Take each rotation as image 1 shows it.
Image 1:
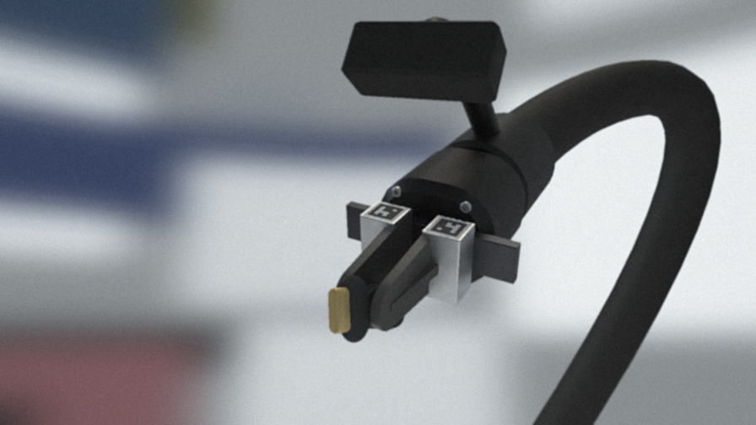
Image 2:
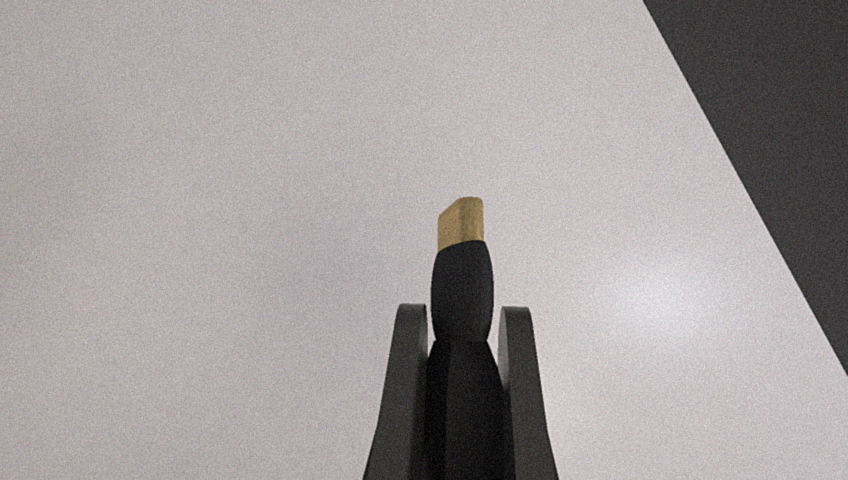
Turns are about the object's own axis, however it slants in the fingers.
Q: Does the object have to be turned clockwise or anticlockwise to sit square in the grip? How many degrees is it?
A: 19 degrees clockwise
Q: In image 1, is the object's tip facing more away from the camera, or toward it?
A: toward
